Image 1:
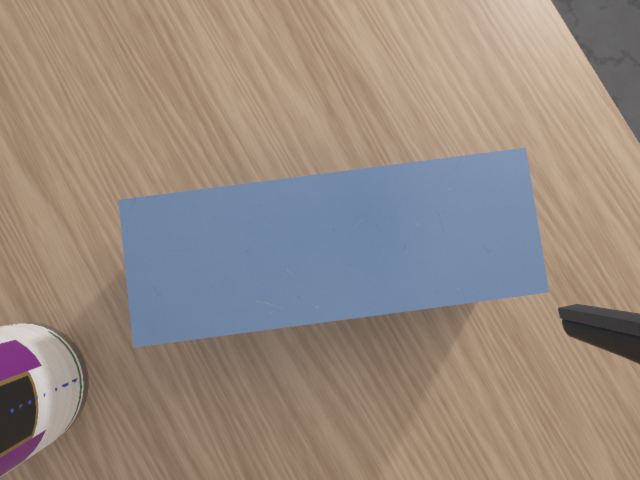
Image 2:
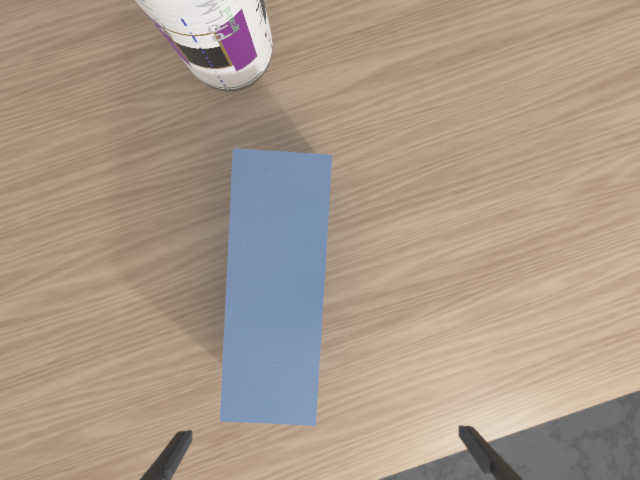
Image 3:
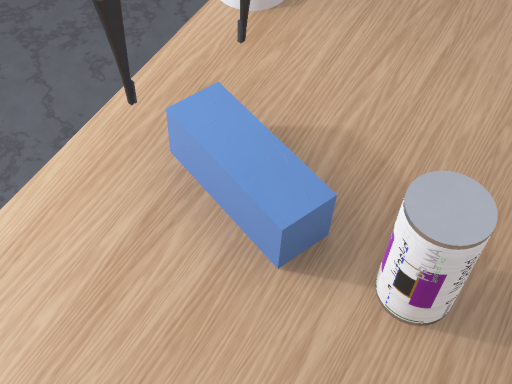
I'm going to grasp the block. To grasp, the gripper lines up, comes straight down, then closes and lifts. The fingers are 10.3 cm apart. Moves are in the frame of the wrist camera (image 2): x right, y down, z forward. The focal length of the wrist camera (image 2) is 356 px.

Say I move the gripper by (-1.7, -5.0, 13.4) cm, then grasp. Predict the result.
It's held firmly, and lifts cleanly.

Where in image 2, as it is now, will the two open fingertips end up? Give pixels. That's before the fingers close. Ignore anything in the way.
(233, 272) and (367, 271)

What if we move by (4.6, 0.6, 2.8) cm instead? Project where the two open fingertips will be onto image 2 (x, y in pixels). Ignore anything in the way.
(313, 413) and (533, 410)

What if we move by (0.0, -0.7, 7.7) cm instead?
(238, 353) and (409, 350)
